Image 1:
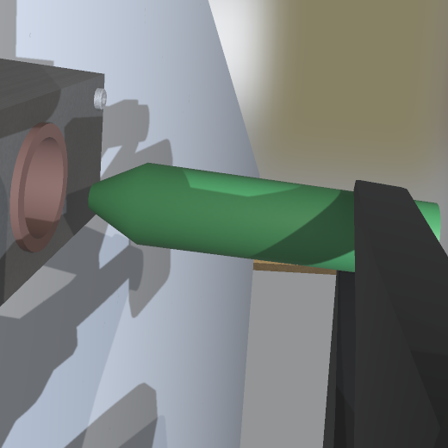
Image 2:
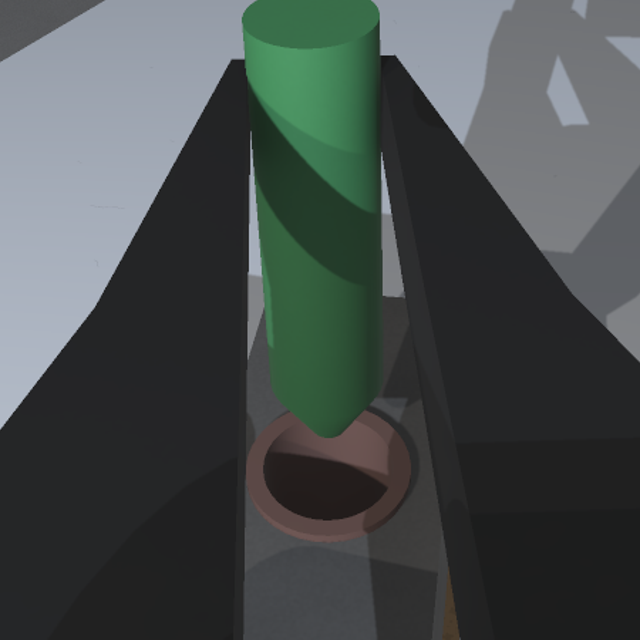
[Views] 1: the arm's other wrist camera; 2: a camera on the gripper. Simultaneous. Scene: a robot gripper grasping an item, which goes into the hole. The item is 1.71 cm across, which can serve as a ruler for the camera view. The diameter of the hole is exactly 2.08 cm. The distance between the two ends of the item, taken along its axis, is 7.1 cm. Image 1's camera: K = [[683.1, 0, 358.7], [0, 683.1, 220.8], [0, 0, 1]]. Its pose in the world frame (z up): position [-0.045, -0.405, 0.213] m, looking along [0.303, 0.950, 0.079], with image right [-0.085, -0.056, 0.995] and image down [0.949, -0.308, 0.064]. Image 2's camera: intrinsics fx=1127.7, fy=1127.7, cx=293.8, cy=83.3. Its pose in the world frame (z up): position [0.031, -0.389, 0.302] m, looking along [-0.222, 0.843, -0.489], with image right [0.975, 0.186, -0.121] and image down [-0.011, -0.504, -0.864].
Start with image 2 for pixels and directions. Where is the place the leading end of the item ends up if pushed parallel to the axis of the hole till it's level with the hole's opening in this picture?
(331, 466)

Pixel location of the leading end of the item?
(328, 424)

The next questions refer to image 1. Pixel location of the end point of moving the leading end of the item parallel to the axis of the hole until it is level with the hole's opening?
(44, 190)

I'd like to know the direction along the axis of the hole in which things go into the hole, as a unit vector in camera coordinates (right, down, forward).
[-0.99, -0.13, -0.10]

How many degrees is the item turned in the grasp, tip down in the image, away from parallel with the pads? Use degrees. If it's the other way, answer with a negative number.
2

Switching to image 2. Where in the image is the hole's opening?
(328, 465)

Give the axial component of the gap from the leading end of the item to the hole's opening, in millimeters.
9.4

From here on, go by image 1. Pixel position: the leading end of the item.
(92, 196)

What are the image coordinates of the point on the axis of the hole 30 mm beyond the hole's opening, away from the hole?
(194, 207)

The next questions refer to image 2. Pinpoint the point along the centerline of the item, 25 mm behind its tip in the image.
(323, 300)

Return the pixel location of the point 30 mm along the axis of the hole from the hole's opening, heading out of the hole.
(320, 323)

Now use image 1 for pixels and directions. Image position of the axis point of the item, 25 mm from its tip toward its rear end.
(215, 213)

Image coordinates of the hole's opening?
(45, 188)
